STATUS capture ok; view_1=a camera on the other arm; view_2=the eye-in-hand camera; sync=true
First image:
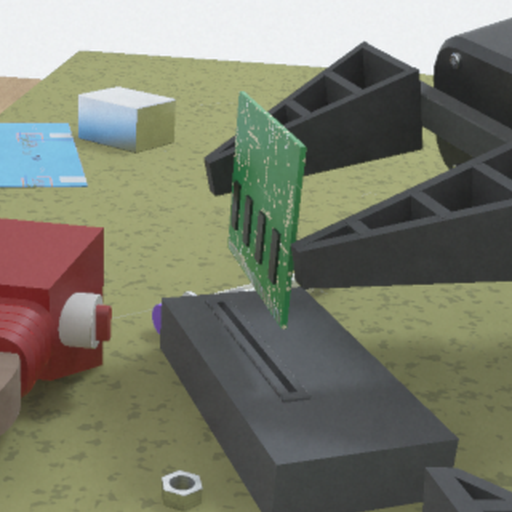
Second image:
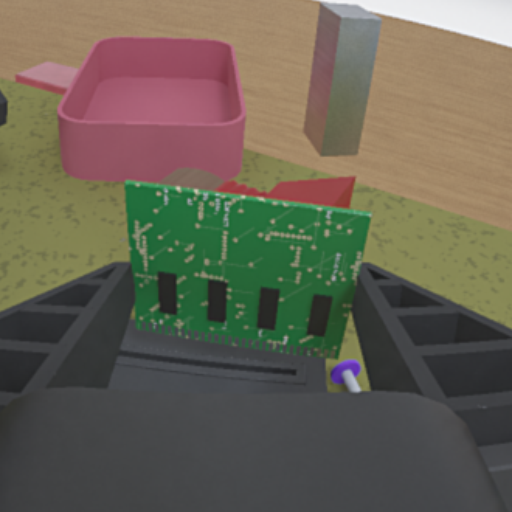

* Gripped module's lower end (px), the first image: (254, 284)
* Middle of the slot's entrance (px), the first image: (253, 342)
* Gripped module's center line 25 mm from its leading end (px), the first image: (261, 206)
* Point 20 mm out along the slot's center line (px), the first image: (258, 281)
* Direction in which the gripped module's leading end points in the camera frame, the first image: [-0.06, 0.89, 0.45]
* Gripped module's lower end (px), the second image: (235, 344)
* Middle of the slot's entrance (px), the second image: (200, 363)
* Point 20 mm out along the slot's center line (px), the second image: (202, 319)
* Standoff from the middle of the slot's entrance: 14.2 mm
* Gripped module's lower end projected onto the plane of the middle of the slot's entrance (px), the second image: (233, 374)
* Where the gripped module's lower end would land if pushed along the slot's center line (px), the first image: (251, 327)

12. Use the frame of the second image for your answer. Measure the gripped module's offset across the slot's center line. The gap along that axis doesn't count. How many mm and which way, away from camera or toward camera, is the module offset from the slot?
3.8 mm toward the camera.

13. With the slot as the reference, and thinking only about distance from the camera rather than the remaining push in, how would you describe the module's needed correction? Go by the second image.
Further from the camera

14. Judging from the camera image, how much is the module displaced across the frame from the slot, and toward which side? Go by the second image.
10.4 mm toward the right

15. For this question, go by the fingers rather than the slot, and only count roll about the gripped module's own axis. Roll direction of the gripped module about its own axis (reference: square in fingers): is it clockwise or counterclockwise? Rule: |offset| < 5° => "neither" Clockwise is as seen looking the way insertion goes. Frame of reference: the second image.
Clockwise

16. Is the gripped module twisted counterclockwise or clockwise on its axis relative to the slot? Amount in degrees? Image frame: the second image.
5° clockwise

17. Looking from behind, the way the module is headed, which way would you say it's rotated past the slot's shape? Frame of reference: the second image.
Clockwise.
